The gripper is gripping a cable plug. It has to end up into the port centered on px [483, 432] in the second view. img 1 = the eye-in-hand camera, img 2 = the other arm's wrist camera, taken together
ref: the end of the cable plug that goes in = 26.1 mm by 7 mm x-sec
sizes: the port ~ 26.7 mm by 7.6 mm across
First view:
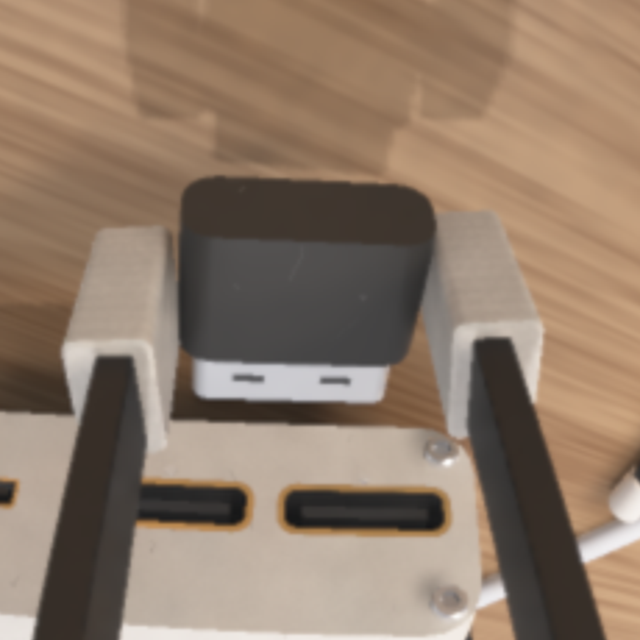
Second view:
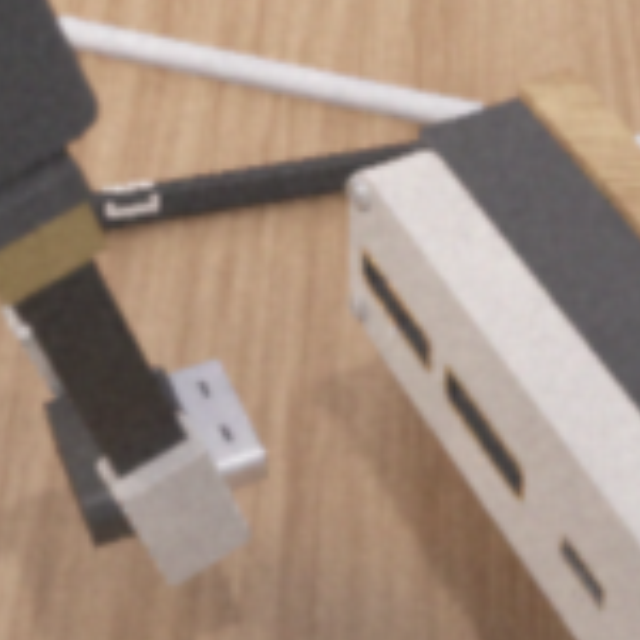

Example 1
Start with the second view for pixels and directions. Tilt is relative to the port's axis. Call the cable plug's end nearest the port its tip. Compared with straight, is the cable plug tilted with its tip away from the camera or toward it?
It's tilted with its tip toward the camera.
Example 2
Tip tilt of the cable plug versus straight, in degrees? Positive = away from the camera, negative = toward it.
-5°
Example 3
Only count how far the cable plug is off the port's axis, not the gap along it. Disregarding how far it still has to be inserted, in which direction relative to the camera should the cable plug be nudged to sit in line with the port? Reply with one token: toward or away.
toward
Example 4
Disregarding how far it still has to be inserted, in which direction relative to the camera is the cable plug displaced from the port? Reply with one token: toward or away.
away
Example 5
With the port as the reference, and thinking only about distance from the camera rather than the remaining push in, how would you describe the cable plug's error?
Further from the camera than the target
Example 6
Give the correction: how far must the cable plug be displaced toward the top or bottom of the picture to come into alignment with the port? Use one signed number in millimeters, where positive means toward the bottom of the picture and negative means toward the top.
+17 mm
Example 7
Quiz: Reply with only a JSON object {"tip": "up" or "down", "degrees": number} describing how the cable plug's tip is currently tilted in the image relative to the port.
{"tip": "down", "degrees": 2}
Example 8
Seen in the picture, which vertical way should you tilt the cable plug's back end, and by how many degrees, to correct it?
Down, 2°
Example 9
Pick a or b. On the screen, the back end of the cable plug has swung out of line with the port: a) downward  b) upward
b
